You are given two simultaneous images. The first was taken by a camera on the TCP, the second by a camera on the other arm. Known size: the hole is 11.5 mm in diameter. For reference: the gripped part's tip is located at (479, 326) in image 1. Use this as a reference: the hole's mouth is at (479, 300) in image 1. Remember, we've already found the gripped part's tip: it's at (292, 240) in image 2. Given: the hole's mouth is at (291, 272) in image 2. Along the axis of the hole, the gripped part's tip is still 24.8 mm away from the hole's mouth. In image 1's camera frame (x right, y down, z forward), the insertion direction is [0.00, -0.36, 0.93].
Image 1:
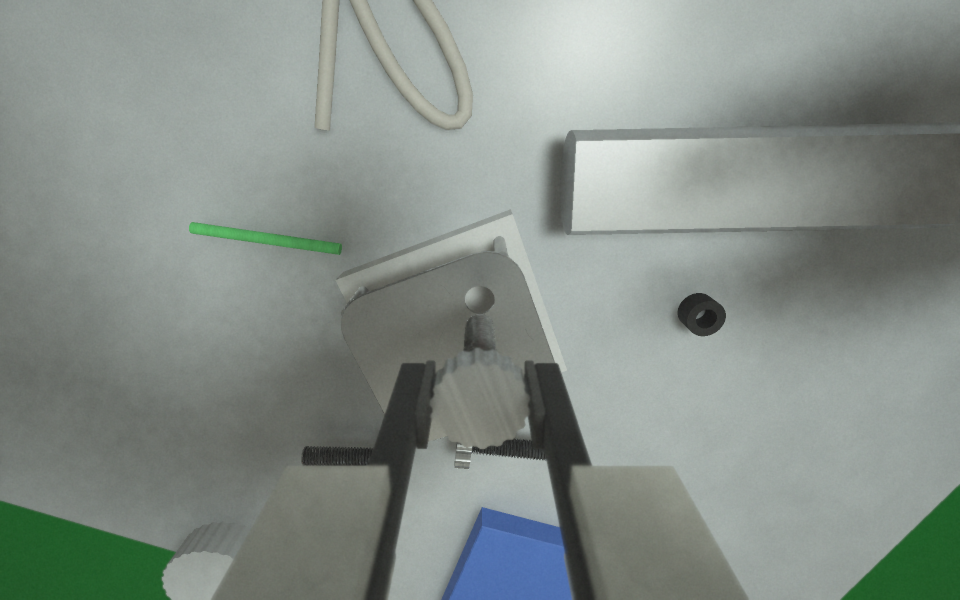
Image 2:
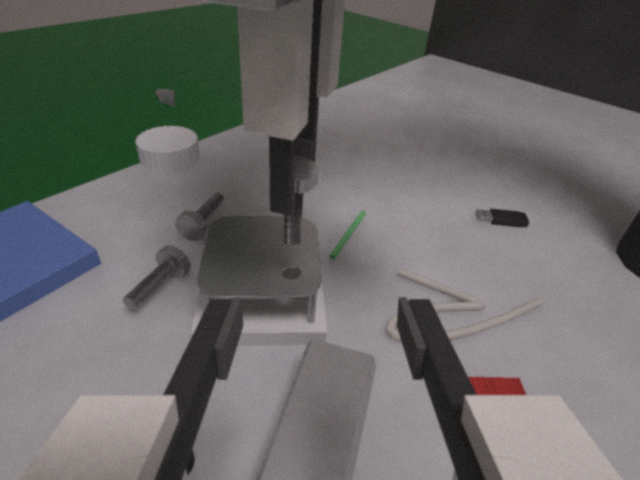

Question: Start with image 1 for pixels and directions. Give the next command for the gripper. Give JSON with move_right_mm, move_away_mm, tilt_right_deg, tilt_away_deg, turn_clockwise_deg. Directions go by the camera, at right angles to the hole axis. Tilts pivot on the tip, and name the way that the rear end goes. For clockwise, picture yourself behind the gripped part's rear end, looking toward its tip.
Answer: {"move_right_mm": 0.0, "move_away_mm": 0.0, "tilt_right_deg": 0, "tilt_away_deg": 0, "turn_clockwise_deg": 0}
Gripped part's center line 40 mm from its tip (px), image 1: (480, 393)
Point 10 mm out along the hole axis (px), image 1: (479, 310)
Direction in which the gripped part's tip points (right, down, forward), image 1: [0.00, -0.36, 0.93]
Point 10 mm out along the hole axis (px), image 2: (291, 260)
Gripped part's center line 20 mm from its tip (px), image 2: (293, 211)
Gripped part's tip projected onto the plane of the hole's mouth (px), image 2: (291, 272)
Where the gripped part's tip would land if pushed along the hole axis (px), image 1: (479, 300)
